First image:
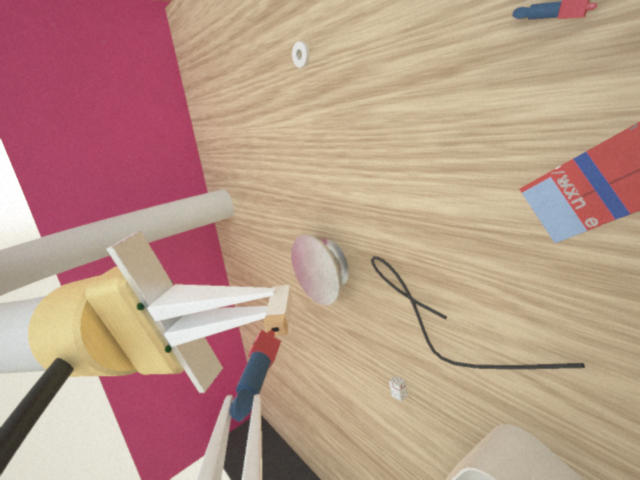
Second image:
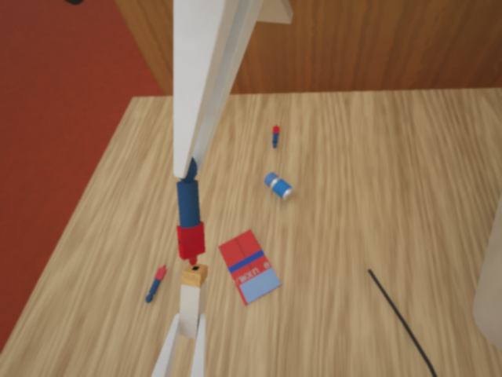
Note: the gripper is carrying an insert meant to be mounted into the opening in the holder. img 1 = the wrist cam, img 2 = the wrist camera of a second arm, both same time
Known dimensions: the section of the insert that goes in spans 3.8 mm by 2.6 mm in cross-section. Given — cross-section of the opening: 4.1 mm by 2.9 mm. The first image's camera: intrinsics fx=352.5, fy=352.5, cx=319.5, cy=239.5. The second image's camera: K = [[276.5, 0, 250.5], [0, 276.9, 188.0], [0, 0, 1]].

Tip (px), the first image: [272, 331]
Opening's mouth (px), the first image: [275, 329]
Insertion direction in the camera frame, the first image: [0.01, -0.43, 0.90]
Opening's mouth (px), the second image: [195, 268]
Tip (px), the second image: [193, 264]
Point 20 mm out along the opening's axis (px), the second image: [198, 227]
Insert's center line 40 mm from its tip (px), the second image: [187, 178]
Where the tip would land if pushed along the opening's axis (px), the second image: [193, 269]
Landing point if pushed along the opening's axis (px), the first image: [272, 328]

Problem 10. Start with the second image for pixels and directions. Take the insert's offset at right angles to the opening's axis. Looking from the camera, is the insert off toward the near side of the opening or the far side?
Near side

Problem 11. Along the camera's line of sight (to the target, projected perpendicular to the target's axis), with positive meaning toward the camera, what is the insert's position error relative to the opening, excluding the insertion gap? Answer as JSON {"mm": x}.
{"mm": 0.8}

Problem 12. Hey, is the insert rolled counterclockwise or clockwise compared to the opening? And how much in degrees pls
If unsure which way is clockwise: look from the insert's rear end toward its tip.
Hard to tell from this view: somewhere between 50° clockwise and 17° clockwise. A closer look or another angle would help.

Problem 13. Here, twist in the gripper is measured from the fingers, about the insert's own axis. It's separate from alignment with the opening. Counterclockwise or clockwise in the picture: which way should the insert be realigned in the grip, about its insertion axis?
counterclockwise

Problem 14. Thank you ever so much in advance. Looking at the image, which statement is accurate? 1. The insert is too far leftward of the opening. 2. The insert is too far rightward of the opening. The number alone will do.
1

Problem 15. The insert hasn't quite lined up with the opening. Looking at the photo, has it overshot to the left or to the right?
It has overshot to the left.

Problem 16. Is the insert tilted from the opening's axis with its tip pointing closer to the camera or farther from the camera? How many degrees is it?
Farther, 3°

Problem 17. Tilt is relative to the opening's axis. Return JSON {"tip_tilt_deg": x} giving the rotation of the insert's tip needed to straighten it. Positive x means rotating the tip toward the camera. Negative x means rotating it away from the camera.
{"tip_tilt_deg": 3}

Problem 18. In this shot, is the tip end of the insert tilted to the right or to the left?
It's tilted to the right.

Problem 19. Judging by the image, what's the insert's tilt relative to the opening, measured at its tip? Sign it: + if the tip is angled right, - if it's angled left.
7°

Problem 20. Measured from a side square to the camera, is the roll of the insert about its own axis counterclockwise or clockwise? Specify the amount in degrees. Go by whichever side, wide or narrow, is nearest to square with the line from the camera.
Can't tell exactly from this view: somewhere between 13° counterclockwise and 67° counterclockwise. A closer look or another angle would help.

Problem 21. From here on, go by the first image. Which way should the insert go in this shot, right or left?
It should go right.

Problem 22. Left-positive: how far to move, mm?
-1.4 mm
